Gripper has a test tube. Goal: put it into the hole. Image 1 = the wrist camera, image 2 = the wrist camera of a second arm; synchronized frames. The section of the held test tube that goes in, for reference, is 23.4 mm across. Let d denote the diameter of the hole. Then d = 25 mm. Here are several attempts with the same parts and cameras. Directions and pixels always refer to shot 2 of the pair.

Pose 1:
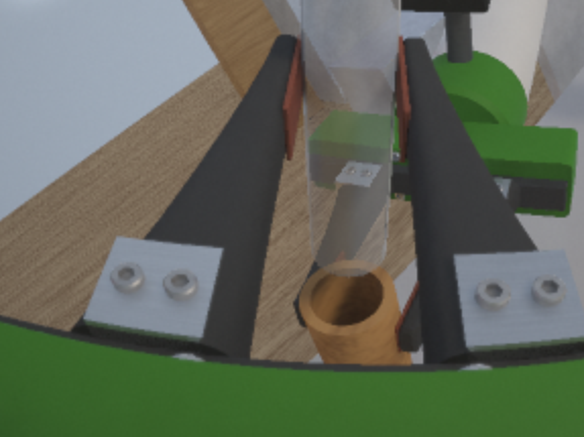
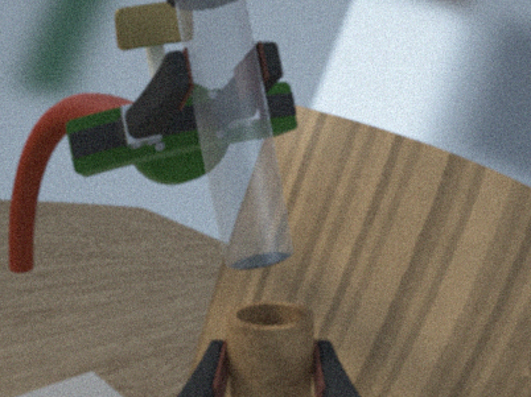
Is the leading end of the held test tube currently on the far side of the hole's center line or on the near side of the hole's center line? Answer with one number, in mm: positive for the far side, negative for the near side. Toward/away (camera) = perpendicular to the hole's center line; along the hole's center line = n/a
-4.0

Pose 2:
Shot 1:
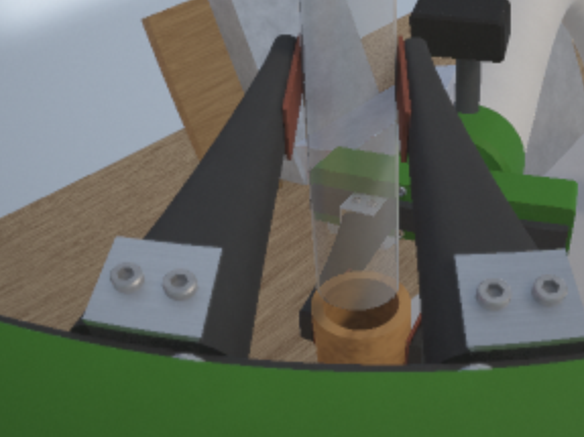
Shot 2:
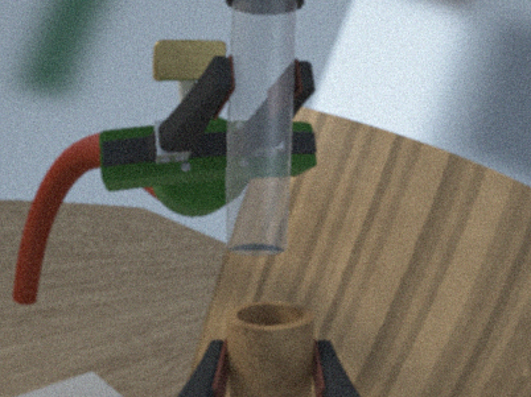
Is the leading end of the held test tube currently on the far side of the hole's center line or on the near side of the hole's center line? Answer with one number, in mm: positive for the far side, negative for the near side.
14.1

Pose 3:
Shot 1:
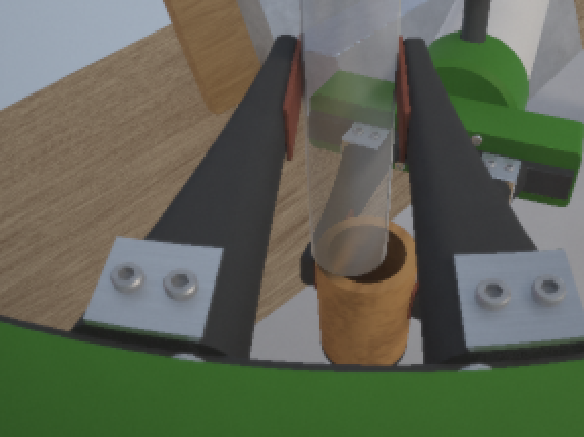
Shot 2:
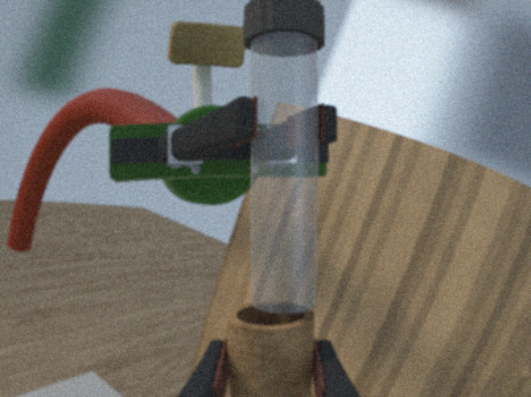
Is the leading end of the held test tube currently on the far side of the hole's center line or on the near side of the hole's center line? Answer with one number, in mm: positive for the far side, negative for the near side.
2.8

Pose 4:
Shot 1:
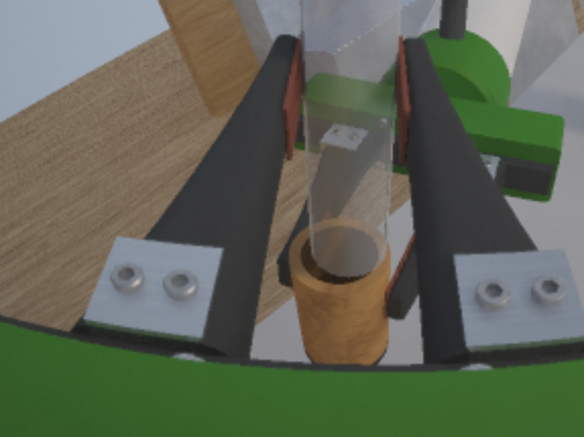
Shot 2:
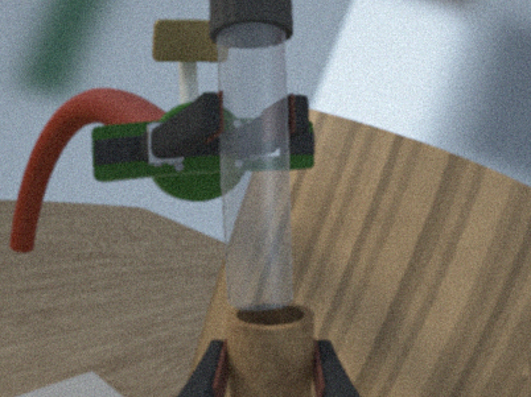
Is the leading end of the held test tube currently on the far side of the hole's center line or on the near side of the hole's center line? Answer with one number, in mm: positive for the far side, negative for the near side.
0.8

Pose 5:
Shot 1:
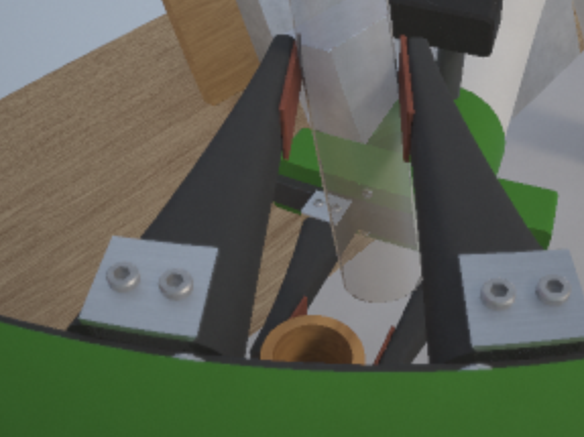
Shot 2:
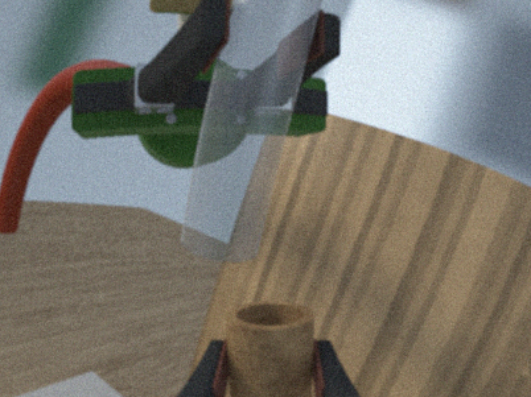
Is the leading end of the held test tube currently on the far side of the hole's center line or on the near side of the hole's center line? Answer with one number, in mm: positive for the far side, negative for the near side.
-17.9
